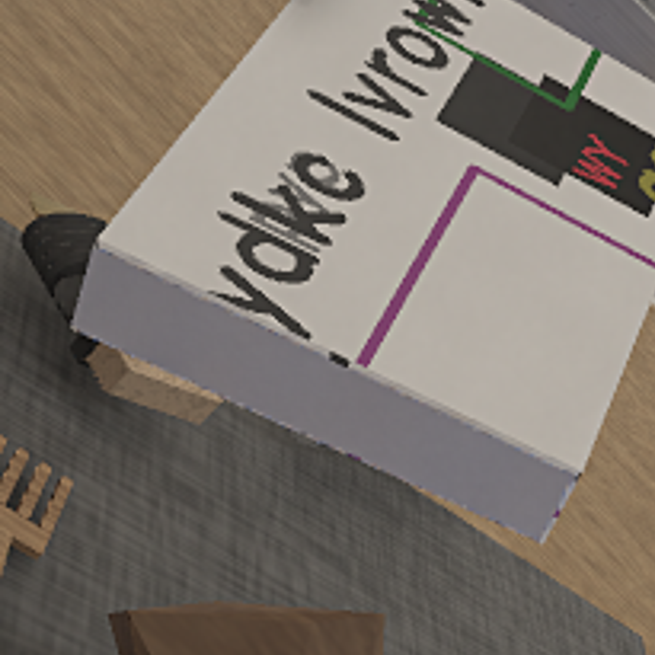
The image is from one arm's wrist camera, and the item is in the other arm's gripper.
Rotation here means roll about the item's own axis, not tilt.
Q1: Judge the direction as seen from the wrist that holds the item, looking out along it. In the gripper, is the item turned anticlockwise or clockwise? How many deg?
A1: Clockwise, 18 deg
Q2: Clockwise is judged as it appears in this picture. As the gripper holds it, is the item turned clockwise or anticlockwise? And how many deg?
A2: Anticlockwise, 18 deg
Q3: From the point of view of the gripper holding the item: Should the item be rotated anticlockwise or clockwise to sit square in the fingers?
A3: Anticlockwise
